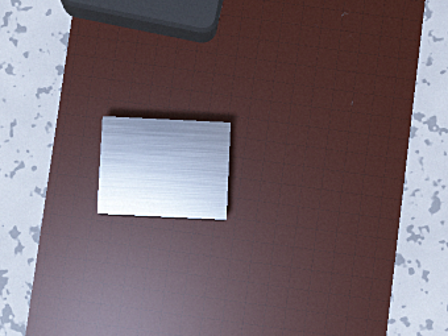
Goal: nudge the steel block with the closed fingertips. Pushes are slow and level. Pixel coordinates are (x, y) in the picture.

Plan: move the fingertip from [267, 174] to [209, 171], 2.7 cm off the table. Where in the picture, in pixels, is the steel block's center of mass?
[164, 170]

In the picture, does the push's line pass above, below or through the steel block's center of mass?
Through it

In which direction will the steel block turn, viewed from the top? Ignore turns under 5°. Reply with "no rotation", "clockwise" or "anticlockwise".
no rotation
